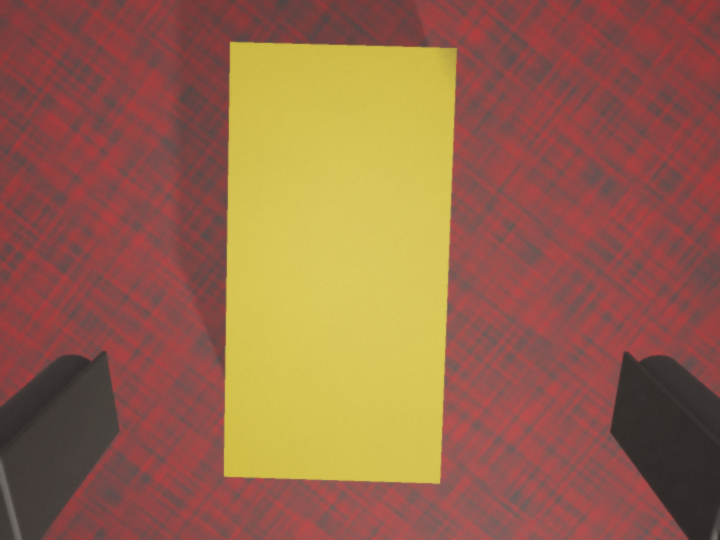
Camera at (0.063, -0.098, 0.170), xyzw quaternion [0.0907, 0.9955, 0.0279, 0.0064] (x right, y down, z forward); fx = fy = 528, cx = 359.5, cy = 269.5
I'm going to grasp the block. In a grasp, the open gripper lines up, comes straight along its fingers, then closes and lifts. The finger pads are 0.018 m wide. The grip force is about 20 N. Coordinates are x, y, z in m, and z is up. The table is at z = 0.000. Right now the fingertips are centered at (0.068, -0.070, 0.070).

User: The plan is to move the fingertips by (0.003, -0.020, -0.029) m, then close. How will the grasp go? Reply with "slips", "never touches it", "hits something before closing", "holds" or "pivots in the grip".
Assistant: never touches it

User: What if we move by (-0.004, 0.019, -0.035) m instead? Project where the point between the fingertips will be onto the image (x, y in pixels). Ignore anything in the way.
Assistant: (393, 422)

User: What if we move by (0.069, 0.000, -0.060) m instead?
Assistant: (142, 375)
